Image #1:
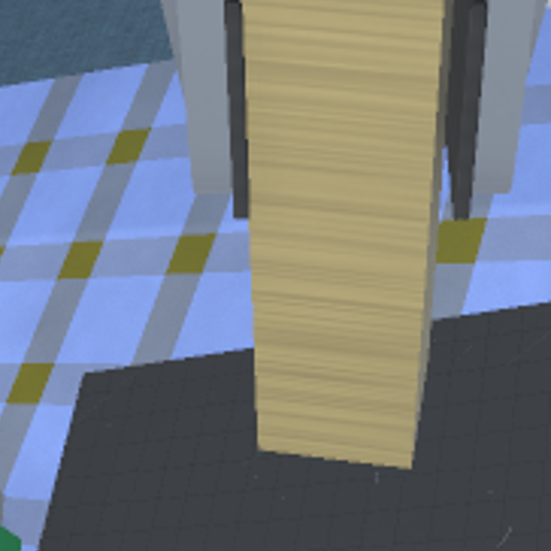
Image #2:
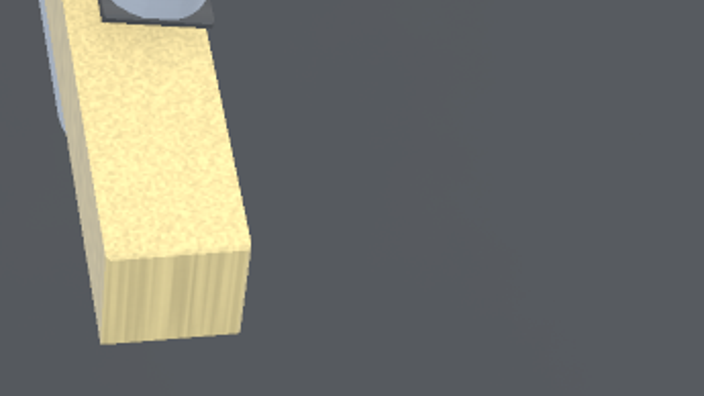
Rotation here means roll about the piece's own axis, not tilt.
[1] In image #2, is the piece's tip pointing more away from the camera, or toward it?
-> toward
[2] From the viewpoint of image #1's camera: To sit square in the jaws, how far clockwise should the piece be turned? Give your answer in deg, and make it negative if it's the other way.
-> -9.4
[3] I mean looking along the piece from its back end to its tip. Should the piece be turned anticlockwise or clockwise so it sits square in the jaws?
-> anticlockwise
